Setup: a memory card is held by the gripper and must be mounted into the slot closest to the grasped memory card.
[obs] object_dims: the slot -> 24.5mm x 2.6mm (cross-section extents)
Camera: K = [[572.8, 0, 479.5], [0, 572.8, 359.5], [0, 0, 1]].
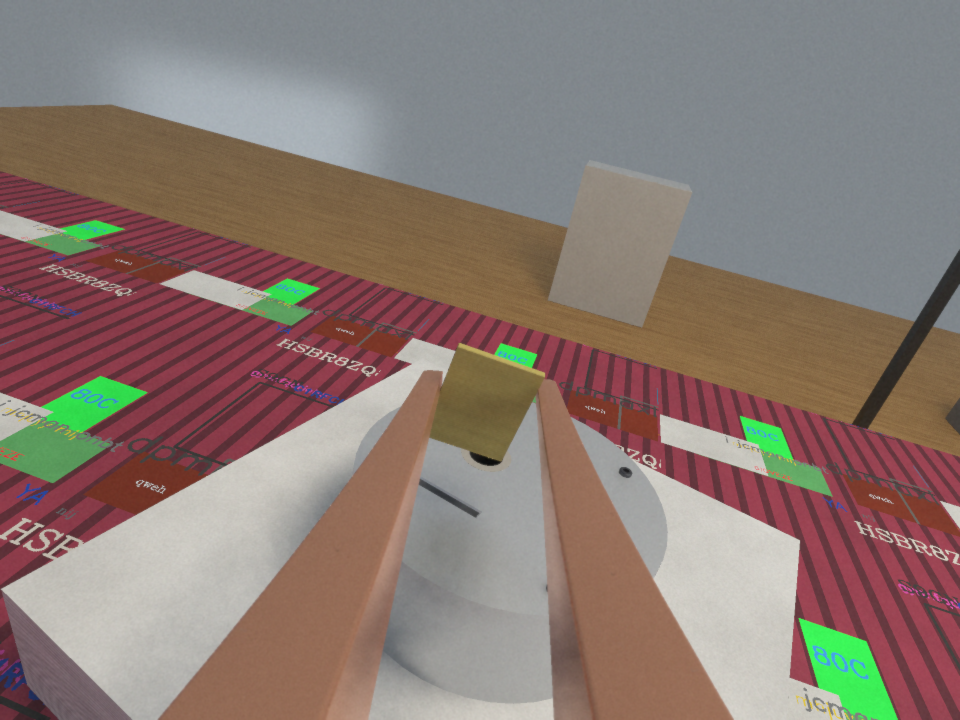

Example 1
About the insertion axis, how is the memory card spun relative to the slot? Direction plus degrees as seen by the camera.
CCW 26.9°
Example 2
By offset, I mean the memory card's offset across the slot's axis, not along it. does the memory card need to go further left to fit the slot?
yes
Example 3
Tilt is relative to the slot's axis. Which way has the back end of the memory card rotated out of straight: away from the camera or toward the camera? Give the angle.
Toward the camera, 4.3°
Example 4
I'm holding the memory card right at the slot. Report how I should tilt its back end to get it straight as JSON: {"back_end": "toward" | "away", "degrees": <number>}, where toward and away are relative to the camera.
{"back_end": "away", "degrees": 4.3}
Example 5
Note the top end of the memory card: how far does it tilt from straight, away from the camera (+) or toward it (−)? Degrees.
-4.3°
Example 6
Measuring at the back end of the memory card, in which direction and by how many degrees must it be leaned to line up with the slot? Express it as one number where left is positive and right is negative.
+8.7°
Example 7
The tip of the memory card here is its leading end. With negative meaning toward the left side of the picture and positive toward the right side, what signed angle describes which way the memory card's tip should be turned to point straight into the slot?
+8.7°
